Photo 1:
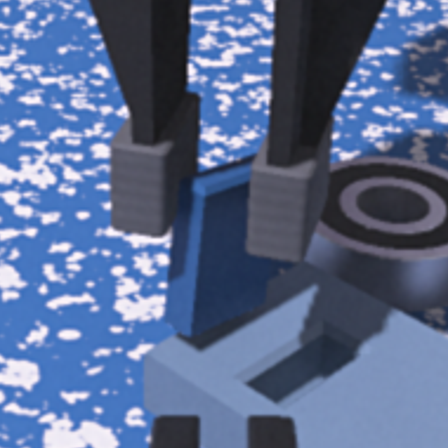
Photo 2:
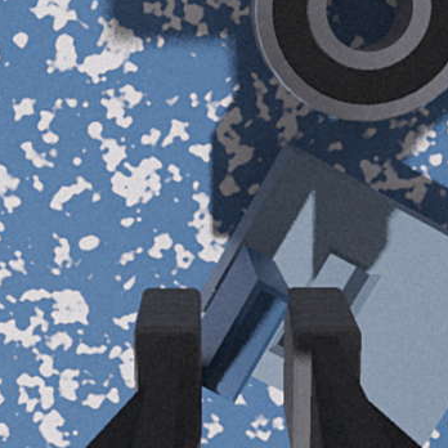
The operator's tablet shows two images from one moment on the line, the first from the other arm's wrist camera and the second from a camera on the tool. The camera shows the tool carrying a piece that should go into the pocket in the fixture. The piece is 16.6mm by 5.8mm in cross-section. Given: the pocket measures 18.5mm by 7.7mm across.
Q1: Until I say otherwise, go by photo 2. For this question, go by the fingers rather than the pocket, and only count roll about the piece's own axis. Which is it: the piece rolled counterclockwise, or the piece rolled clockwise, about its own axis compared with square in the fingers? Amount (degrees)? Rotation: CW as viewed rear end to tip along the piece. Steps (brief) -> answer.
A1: Across its tip, its midline runs from x=224, y=289 to x=245, y=300
Square in the fingers, that would run from x=222, y=295 to x=246, y=294
So it's rolled about 30° clockwise
So: clockwise, 30 degrees
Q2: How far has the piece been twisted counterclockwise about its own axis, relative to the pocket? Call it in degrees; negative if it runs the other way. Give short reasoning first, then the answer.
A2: Across its tip, its midline runs from x=224, y=289 to x=245, y=300
Matched to the pocket, that would run from x=223, y=289 to x=245, y=300
So it's rolled about 1° clockwise
So: -1
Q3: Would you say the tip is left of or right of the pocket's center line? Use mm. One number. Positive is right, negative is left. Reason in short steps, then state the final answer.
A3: Tip at x=234, y=294, pocket at x=324, y=312
Gap along the axis ≈ 2.3 mm
Pushed straight in, it lands at x=234, y=290
Its miss has a component of 81.8 px left
Scale that way ≈ 5.94 px/mm
Offset = 81.8 / 5.94 = 13.8 mm
So: -13.8
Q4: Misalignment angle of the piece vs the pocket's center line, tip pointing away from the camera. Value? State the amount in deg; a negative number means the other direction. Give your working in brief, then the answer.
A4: If it were straight, the piece would be seen about 20° from end-on
It's seen about 15° from end-on
Its rear end leans 20 - 15 = 5° toward the camera, so its tip points away from the camera
So: 5
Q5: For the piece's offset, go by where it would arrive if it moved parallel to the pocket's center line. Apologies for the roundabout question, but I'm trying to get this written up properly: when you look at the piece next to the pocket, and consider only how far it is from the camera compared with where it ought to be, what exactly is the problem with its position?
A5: It's too close to the camera
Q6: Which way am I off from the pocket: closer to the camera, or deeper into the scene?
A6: Closer to the camera.
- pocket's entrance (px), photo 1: x=304, y=362
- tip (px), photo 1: x=214, y=316
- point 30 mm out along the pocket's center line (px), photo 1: x=322, y=190
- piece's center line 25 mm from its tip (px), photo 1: x=231, y=170
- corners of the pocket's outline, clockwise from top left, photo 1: x=244, y=377, x=324, y=326, x=362, y=348, x=283, y=401
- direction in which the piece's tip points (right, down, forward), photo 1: [-0.10, 0.88, 0.46]
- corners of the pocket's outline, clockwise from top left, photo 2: x=332, y=255, x=371, y=277, x=316, y=368, x=277, y=347
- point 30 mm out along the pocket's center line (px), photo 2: x=357, y=397
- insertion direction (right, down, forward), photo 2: [0.01, -0.16, 0.99]
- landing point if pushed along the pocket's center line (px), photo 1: x=214, y=328
